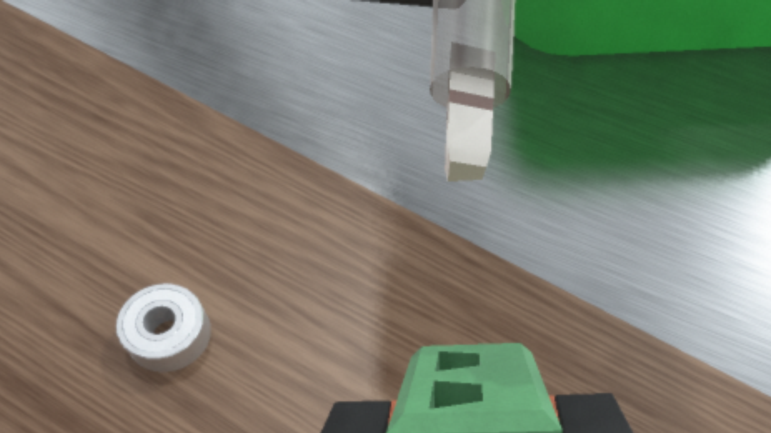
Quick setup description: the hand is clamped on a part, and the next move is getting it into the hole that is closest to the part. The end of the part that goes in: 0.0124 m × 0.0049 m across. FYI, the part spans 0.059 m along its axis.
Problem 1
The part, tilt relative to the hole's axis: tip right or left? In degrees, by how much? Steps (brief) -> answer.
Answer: Tip at [466, 172]
10 mm back along its center line: [470, 81]
If it were straight, that would be at [463, 77]
The difference has a component of 6.5 px right
At about 8.79 px/mm, that's 6.5 / 8.79 = 0.7 mm
Its rear end leans asin(0.7 / 10) = 4° that way, so its tip points left
Final answer: Left, 4°

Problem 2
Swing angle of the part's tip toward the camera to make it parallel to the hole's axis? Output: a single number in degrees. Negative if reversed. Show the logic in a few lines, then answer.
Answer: If it were straight, the part would be seen about 91° from end-on
It's seen about 102° from end-on
Its rear end leans 102 - 91 = 11° away from the camera, so its tip points toward the camera
Final answer: -11

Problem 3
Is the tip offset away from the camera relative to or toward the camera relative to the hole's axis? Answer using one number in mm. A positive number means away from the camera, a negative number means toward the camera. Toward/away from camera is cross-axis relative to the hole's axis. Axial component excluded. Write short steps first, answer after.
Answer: Tip at [466, 172], hole at [456, 393]
Gap along the axis ≈ 25.5 mm
Pushed straight in, it lands at [472, 386]
Its miss has a component of 6.3 px away from the camera
Scale that way ≈ 1.88 px/mm
Offset = 6.3 / 1.88 = 3.4 mm
Final answer: 3.4
